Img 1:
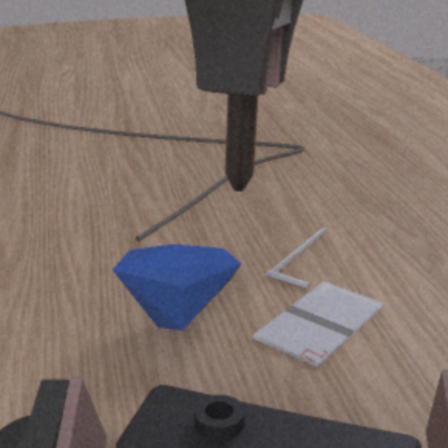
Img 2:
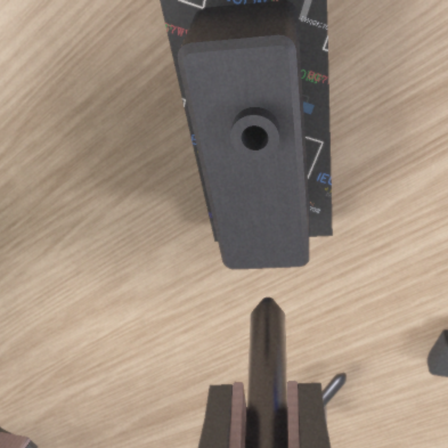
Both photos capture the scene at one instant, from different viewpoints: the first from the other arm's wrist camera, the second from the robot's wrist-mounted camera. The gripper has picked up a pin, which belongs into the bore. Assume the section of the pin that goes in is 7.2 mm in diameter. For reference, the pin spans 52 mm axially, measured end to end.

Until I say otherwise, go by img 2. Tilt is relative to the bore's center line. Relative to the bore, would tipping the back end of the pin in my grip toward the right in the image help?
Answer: No

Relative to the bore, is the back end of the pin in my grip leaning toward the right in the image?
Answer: Yes

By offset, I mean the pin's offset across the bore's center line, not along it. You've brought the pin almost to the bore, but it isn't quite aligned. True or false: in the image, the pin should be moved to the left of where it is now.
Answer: True

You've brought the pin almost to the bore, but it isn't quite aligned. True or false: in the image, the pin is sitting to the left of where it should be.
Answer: False

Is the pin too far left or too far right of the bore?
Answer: right
